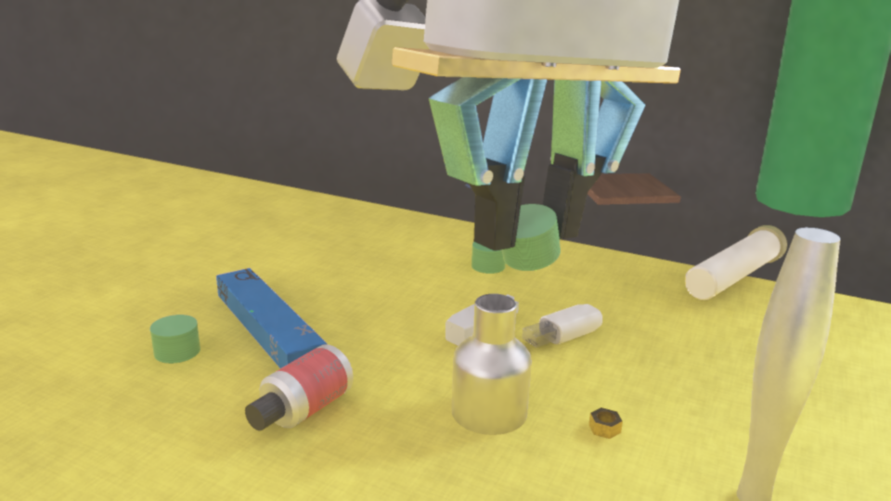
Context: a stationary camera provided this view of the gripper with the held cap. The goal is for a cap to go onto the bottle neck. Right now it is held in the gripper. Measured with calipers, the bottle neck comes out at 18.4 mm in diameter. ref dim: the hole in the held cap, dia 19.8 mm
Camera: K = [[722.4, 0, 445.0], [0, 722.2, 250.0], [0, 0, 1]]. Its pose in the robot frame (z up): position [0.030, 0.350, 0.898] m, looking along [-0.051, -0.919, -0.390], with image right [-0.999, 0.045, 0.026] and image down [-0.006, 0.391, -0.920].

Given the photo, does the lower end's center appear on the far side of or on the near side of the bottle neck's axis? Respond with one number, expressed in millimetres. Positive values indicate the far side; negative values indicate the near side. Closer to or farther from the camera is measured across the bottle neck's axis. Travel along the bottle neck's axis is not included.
-14.0

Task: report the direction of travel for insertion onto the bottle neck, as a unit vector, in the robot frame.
[0.00, 0.00, -1.00]

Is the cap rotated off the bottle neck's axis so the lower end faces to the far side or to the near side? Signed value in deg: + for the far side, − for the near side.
+14.0

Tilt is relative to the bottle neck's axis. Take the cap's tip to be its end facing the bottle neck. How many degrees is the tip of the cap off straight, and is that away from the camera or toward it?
14.0°, away from the camera

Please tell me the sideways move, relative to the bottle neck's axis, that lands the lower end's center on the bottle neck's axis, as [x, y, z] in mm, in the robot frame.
[11.2, -16.0, 0.0]

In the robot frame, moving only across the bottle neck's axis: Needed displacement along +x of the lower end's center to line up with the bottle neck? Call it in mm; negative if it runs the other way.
+11.2

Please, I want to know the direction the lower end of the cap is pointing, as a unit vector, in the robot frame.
[-0.23, -0.20, -0.95]

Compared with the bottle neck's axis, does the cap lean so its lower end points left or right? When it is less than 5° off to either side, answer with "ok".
Right

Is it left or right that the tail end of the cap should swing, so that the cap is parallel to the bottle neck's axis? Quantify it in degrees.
11.3° right
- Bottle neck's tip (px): [495, 302]
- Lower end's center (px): [531, 253]
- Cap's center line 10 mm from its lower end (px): [528, 233]
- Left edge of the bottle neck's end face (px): [474, 300]
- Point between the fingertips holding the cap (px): [527, 238]
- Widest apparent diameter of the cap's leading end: 58 px
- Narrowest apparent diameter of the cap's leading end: 34 px
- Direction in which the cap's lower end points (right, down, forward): [0.20, 0.80, 0.57]
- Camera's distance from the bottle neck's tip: 31.8 cm
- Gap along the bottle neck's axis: 30.3 mm
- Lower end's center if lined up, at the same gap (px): [499, 238]
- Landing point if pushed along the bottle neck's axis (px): [526, 320]
